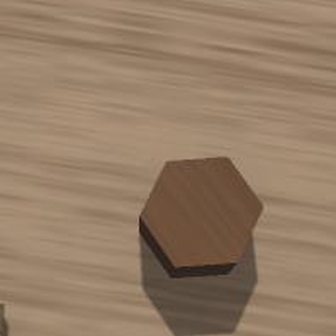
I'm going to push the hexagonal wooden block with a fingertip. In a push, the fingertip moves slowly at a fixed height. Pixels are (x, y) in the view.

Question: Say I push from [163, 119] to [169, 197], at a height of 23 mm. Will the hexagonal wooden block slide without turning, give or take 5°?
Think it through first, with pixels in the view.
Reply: In the view, it goes mostly down.
The center of mass is at [198, 220].
The push's line passes left of the center of mass.
Pushing down, left of the center of mass, turns it counterclockwise.
Answer: No.
